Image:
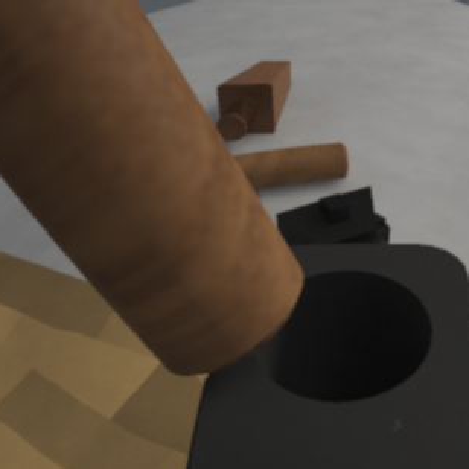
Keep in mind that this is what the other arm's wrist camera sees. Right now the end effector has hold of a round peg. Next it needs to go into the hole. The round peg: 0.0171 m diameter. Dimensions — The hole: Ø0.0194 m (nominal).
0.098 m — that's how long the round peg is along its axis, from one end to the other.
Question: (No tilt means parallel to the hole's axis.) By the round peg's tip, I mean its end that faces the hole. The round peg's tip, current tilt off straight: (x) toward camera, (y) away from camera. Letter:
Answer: x
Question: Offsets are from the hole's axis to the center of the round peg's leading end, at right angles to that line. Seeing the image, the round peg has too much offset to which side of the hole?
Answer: The left
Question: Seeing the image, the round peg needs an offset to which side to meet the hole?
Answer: The right
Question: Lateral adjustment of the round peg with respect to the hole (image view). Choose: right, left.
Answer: Right
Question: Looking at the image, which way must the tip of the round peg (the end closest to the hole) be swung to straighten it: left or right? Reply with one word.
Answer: left
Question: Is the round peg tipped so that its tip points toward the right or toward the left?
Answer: Its tip points toward the right.
